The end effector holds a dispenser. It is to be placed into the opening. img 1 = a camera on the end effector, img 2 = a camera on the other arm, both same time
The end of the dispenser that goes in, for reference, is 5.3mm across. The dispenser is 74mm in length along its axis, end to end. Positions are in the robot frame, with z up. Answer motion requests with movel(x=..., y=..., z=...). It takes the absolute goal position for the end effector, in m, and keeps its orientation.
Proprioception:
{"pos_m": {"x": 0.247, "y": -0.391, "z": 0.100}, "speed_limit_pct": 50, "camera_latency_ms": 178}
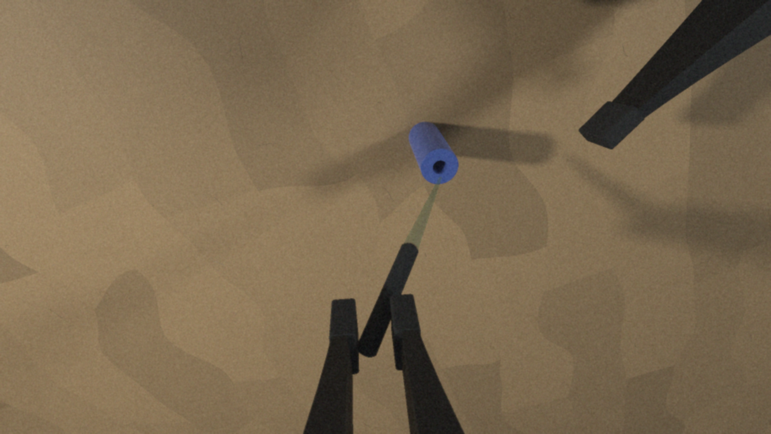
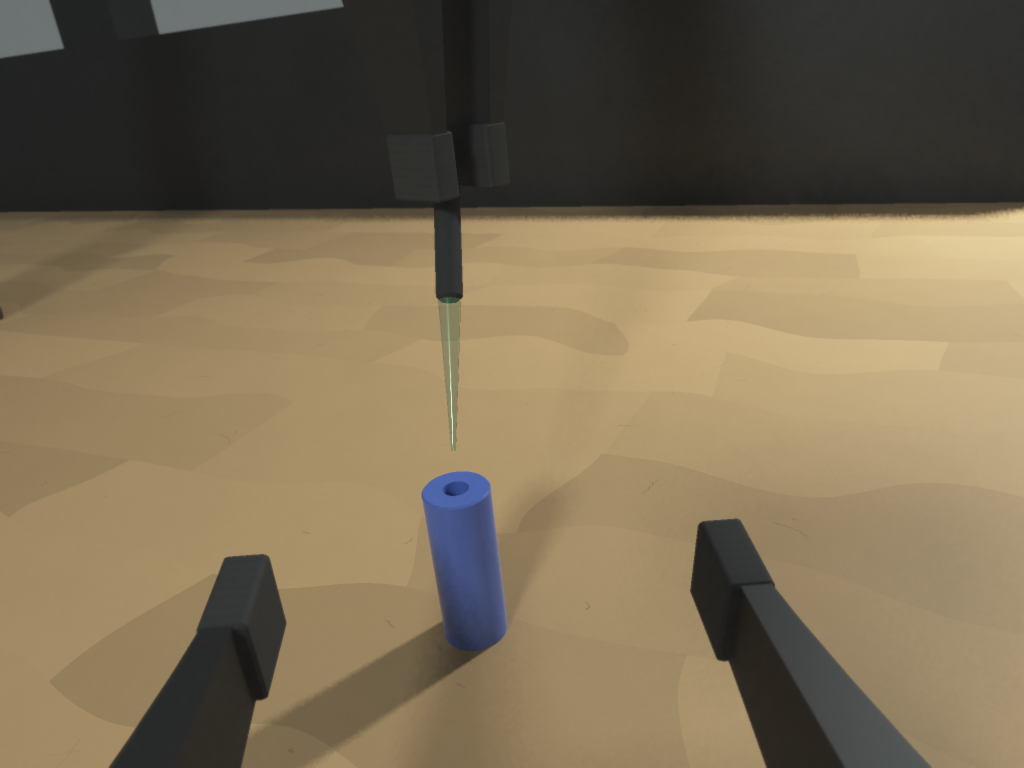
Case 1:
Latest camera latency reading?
178 ms
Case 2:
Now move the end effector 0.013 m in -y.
movel(x=0.247, y=-0.404, z=0.100)
